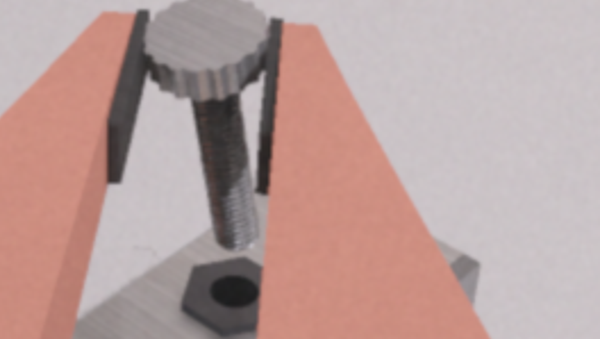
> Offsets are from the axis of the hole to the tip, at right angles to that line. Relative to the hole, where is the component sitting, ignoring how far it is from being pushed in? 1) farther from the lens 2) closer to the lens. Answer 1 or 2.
1
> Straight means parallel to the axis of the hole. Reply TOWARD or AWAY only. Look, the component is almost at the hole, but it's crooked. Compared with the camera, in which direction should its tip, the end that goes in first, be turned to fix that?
TOWARD
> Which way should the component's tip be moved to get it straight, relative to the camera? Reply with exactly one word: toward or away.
toward
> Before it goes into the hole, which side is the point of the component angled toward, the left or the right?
It's angled toward the right.
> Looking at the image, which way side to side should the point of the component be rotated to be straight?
Left
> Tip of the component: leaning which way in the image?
Right
